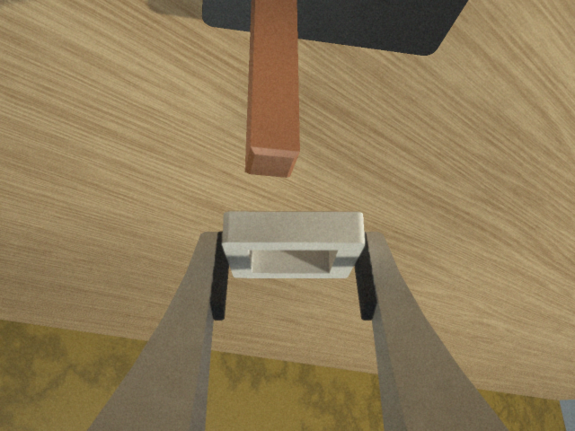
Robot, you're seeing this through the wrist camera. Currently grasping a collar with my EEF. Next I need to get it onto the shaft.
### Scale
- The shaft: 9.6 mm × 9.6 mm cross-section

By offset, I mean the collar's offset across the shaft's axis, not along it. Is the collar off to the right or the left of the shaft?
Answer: It's off to the right.
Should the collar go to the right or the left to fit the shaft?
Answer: It should go to the left.
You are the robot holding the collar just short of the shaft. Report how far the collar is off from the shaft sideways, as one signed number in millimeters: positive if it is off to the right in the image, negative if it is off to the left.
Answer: +4.0 mm
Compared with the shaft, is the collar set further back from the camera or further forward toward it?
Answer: Further back
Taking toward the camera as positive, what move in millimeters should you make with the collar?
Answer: 5.2 mm
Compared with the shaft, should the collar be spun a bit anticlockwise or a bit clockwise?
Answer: clockwise
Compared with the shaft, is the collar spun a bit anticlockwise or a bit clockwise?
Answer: anticlockwise
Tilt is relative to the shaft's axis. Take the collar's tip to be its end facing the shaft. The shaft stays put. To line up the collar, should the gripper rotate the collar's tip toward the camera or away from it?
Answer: Rotate the tip 4° away from the camera.
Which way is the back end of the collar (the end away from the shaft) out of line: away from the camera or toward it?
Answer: Away from the camera
